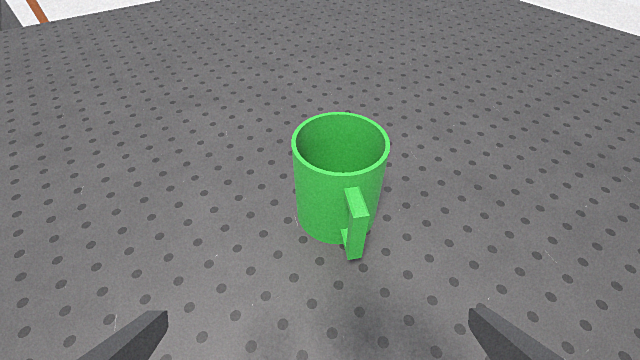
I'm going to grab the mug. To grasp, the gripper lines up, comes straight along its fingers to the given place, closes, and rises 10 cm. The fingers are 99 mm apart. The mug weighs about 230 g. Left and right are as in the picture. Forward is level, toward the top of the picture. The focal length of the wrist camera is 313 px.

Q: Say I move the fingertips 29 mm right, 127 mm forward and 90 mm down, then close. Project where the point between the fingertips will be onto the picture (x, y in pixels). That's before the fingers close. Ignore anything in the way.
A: (354, 196)

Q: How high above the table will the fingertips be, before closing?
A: 64 mm

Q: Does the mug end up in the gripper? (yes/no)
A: yes

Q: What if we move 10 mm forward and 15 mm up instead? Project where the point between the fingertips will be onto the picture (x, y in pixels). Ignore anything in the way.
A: (318, 268)

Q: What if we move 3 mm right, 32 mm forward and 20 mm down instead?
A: (326, 259)

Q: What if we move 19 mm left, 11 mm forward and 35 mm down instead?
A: (274, 320)
